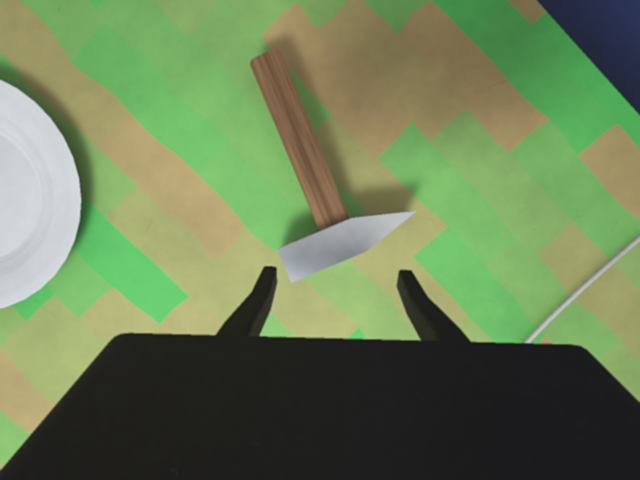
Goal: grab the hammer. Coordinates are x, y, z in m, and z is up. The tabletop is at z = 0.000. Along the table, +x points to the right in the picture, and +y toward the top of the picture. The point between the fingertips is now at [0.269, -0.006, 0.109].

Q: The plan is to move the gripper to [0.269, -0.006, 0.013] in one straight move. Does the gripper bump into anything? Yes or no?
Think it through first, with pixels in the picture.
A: Path of the gripper's tip: [337, 277] to [331, 254]
Height above the table: 0.109 m to 0.013 m
After 0.077 m, a finger hits the hammer at [283, 263].
Answer: Yes

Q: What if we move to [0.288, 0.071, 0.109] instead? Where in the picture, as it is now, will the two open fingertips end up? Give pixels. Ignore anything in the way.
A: [310, 137] and [435, 140]

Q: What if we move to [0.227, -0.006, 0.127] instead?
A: [192, 282] and [325, 286]

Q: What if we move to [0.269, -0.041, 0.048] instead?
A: [289, 305] and [378, 308]

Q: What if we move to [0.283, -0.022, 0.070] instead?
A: [306, 286] and [405, 289]
